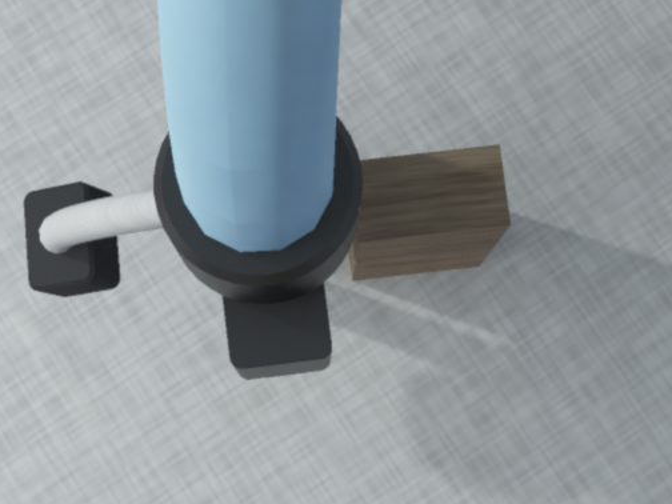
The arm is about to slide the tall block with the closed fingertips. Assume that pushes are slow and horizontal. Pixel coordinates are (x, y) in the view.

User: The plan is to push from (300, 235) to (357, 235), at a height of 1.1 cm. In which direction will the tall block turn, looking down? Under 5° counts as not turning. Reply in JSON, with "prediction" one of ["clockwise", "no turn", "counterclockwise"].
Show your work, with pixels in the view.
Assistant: In the view, it goes mostly right.
The center of mass is at (420, 218). Projected to the push's height, it's at (413, 235).
The push's line passes through the center of mass.
Pushing right, through the center of mass, slides it with almost no turn.
Answer: {"prediction": "no turn"}
